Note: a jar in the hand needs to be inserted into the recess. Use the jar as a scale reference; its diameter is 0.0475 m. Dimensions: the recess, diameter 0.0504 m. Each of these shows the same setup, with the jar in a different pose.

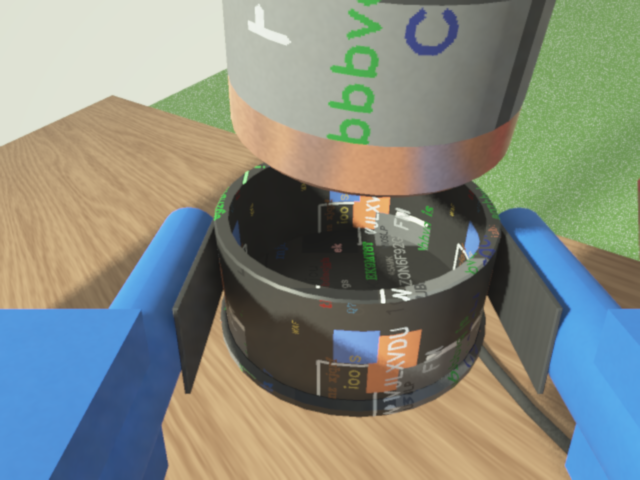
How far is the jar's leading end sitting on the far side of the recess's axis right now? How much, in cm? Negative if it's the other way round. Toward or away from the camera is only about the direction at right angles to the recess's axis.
-0.2
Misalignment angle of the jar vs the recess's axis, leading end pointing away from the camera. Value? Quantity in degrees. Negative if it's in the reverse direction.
5.7
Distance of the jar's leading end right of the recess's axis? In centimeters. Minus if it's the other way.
0.2
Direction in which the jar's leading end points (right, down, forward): [-0.04, 0.75, 0.66]

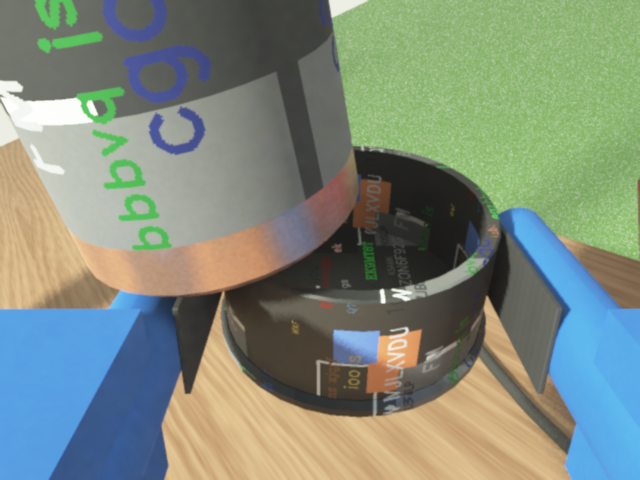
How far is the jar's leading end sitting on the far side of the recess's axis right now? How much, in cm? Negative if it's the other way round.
-1.0
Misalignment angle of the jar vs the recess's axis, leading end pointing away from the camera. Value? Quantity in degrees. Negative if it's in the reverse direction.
-2.4
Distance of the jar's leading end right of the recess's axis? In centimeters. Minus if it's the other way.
-2.4
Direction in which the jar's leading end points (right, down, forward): [0.18, 0.82, 0.54]

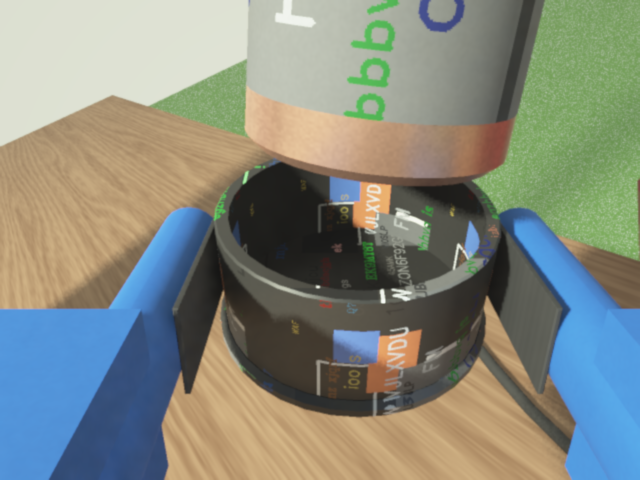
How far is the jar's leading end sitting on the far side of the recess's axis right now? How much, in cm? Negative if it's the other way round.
0.2
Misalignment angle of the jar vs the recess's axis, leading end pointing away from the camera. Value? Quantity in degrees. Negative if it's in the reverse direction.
-10.9
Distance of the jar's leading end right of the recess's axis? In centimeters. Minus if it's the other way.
0.3
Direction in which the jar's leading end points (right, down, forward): [-0.09, 0.90, 0.42]

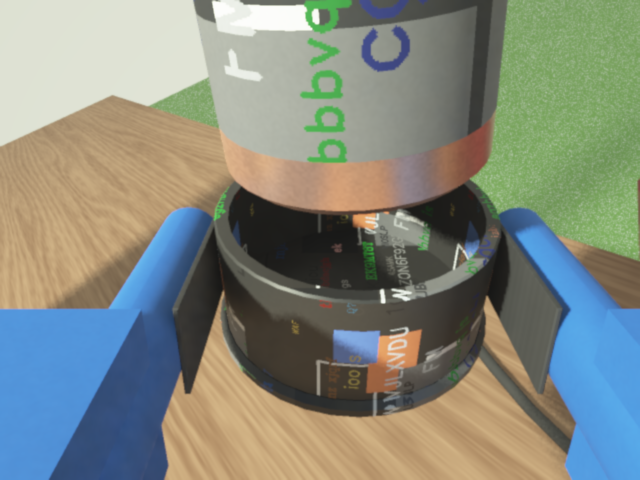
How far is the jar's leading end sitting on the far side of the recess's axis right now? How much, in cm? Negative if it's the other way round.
-0.1
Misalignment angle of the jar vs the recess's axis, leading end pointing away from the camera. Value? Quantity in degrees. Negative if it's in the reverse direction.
-0.6
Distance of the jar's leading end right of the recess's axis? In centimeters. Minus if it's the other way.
0.0
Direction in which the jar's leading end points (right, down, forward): [0.08, 0.82, 0.56]

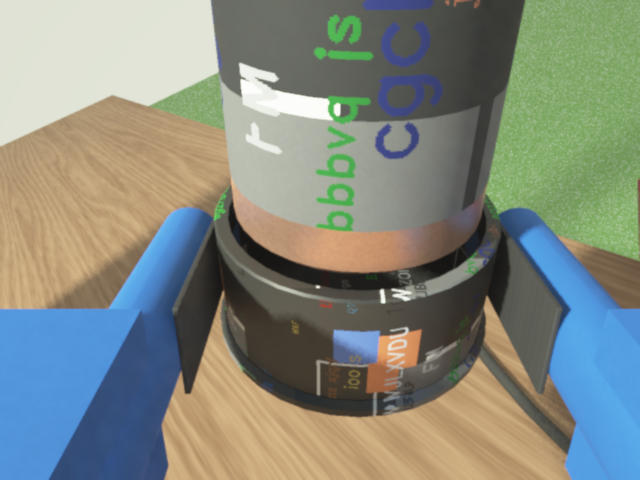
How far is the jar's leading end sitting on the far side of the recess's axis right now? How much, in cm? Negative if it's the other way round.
0.0
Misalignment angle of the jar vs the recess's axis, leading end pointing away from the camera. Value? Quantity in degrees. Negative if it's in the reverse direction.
0.0
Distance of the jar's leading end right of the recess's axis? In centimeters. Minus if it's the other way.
0.0
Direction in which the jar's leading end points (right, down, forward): [0.00, 0.82, 0.58]

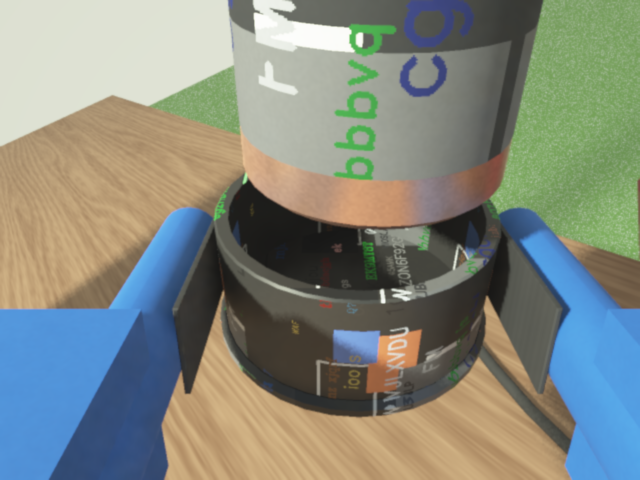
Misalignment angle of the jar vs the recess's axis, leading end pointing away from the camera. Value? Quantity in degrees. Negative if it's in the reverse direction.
0.0
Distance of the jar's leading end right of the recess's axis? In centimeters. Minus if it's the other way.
0.3
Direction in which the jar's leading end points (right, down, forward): [0.00, 0.82, 0.58]

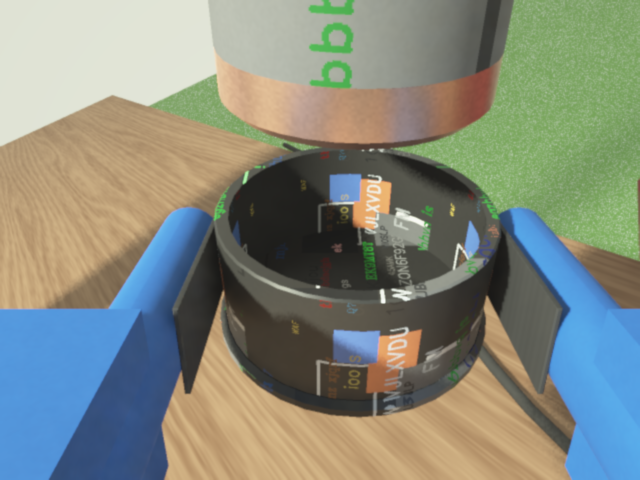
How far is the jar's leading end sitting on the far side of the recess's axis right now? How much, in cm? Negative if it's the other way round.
0.2
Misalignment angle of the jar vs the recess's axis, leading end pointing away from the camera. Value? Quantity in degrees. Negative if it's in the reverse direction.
0.0
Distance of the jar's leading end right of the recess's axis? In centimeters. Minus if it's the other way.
-0.1
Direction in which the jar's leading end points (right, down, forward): [0.00, 0.82, 0.58]

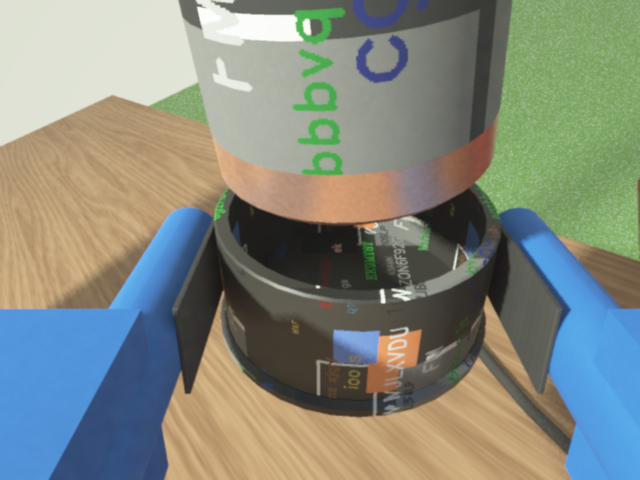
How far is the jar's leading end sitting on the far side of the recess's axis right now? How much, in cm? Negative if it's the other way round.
-0.4
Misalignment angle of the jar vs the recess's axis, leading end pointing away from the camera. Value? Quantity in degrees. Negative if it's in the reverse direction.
3.0
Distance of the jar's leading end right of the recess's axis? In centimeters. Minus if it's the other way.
-0.1
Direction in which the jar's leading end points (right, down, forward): [0.10, 0.78, 0.61]
